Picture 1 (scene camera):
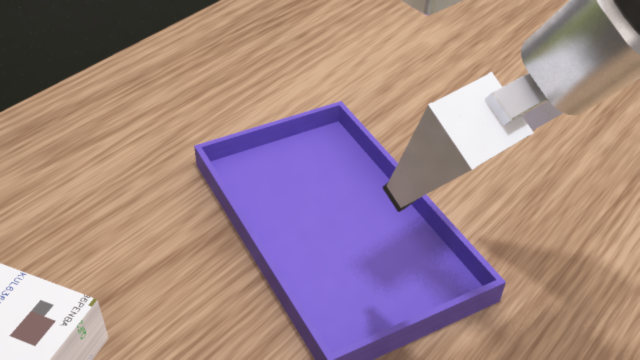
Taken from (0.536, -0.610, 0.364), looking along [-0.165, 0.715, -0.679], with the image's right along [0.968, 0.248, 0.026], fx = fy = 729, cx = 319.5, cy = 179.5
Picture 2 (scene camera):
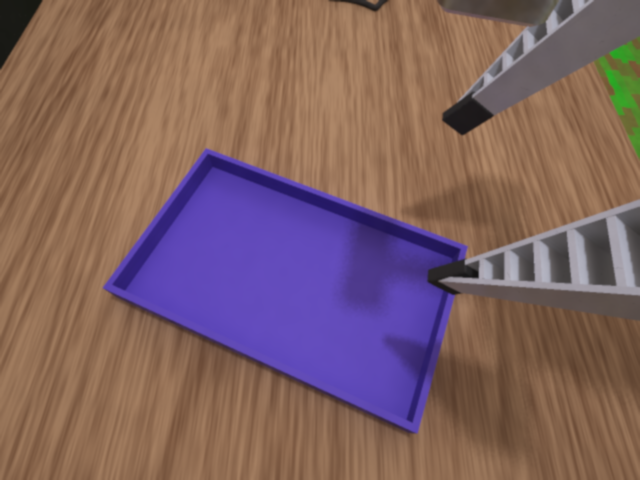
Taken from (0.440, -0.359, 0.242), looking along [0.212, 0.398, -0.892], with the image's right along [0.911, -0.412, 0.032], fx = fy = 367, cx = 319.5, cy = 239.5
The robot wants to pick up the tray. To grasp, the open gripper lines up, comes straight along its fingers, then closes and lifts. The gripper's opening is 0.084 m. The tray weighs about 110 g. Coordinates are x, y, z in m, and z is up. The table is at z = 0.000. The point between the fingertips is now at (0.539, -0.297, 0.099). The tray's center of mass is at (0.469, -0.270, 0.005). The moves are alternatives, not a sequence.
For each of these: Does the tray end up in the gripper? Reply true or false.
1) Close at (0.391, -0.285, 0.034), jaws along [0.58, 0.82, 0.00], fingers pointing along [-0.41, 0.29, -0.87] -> false
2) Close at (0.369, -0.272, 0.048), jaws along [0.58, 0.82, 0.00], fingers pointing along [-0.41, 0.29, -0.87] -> false
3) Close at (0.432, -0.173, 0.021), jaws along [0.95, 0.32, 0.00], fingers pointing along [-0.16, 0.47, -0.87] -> false
